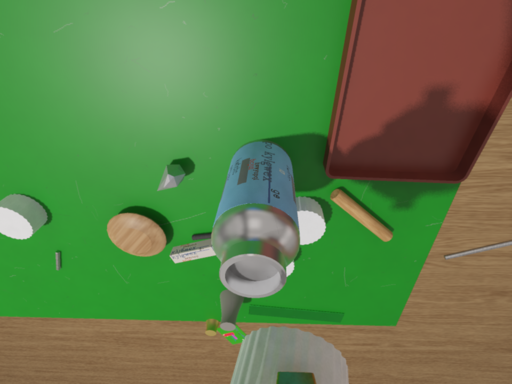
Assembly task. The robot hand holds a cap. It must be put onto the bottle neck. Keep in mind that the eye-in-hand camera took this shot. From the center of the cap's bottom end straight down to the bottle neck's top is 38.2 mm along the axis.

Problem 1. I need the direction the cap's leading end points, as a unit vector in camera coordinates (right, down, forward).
[0.23, -0.50, 0.84]
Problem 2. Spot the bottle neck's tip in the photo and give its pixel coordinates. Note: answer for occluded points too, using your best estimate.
(252, 278)
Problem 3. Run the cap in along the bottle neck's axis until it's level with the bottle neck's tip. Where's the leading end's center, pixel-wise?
(287, 279)
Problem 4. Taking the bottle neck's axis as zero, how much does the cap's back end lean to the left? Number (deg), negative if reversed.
10
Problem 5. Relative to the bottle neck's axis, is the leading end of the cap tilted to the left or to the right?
right
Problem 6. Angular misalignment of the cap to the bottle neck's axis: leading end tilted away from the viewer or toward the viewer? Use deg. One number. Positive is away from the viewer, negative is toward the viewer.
4
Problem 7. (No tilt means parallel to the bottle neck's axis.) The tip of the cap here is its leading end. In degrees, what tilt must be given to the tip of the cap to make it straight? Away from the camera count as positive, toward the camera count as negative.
-4°
